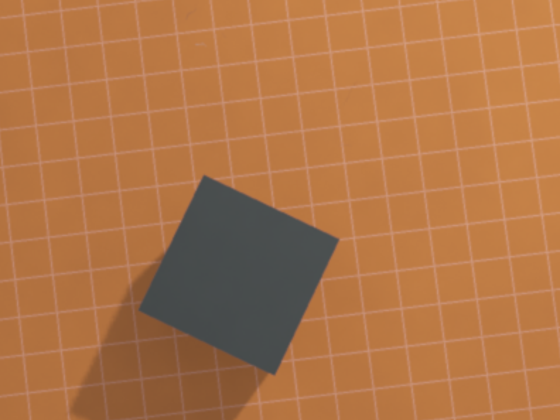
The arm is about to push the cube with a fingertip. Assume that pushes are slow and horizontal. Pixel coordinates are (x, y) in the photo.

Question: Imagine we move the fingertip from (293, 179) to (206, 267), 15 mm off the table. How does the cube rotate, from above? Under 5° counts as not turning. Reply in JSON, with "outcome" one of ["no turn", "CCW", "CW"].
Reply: {"outcome": "CCW"}
